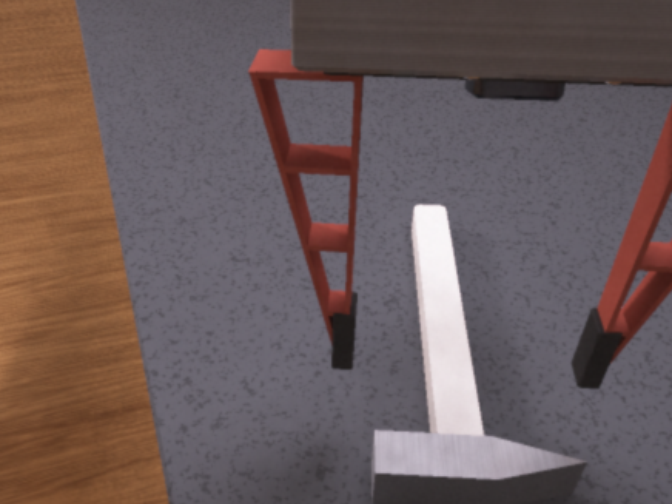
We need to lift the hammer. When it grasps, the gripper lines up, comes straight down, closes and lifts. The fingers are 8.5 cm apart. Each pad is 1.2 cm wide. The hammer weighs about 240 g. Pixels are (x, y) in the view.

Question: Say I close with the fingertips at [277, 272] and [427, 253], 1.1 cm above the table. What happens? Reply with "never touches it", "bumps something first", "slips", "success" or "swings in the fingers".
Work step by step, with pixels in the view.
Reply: Way in: a finger hits the hammer at [425, 242].
Answer: bumps something first
